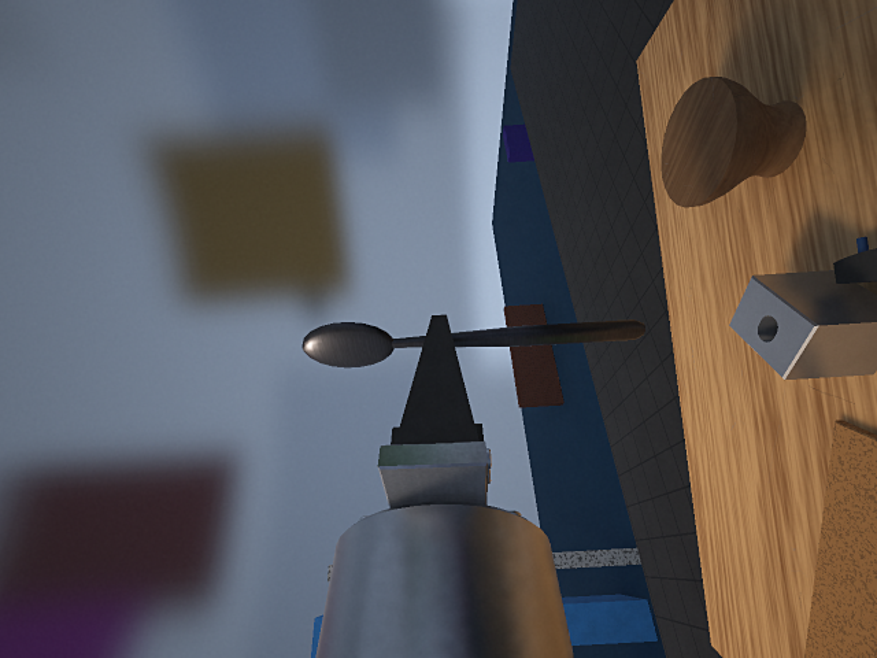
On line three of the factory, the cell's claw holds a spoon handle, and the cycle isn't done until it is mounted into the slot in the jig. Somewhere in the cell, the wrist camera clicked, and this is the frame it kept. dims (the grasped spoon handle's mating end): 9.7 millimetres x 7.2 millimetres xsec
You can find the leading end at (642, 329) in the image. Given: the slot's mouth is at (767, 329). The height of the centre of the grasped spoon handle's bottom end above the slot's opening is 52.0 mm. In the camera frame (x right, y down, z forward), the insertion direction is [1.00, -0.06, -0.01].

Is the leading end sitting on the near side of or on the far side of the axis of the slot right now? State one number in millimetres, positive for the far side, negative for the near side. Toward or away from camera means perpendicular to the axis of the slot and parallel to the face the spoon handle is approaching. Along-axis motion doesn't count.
3.5
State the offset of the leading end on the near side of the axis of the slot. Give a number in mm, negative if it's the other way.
-3.5
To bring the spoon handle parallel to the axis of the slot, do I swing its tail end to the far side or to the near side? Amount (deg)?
Near side, 1°
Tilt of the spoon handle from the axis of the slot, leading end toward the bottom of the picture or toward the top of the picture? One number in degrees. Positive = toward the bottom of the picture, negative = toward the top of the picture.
0
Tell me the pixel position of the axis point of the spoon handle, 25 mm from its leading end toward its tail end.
(586, 332)
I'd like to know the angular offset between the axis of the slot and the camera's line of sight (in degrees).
51°
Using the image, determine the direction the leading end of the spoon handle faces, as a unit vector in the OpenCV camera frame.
[1.00, -0.06, -0.02]
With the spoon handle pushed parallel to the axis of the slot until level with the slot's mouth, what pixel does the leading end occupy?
(760, 322)
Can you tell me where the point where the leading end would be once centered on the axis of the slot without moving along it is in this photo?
(647, 336)
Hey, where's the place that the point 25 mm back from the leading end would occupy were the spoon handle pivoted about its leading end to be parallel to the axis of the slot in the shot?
(586, 332)
